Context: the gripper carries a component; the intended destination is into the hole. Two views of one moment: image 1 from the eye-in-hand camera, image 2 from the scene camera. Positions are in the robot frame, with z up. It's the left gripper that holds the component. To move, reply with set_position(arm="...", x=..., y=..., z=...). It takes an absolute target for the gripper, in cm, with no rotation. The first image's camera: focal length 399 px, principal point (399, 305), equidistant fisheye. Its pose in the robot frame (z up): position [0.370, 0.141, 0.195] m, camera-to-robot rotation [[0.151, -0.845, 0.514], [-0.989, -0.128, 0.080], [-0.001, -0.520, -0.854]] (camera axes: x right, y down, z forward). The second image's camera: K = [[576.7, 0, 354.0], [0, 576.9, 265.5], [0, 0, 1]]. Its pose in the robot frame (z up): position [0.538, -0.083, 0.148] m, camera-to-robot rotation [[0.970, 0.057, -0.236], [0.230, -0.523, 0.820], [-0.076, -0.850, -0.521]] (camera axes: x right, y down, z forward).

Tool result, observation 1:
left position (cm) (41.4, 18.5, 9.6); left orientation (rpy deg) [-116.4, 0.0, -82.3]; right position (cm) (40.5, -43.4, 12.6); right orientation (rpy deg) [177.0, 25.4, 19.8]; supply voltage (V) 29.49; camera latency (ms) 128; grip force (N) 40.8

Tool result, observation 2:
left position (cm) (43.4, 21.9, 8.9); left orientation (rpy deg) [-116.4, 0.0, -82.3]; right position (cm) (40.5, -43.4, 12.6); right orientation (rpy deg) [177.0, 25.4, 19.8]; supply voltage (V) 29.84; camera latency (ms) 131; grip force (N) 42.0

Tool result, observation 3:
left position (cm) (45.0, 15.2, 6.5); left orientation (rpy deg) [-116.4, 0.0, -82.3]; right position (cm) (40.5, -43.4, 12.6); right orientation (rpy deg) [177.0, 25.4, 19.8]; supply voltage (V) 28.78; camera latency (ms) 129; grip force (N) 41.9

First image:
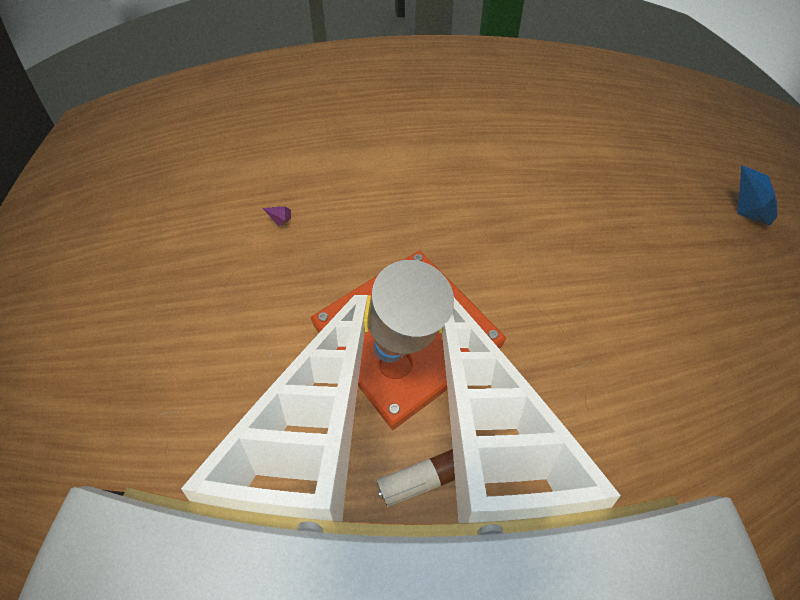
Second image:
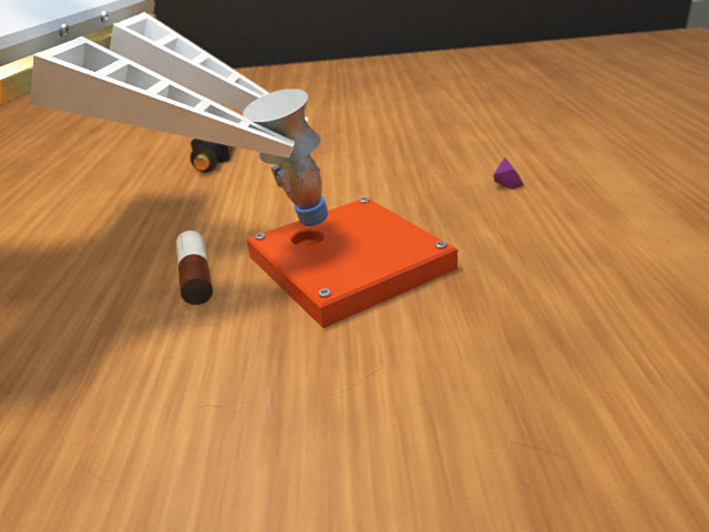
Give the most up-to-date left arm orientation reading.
[-116.4, 0.0, -82.3]

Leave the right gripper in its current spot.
set_position(arm="right", x=40.5, y=-43.4, z=12.6)

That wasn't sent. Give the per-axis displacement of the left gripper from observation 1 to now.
(3.6, -3.3, -3.1)
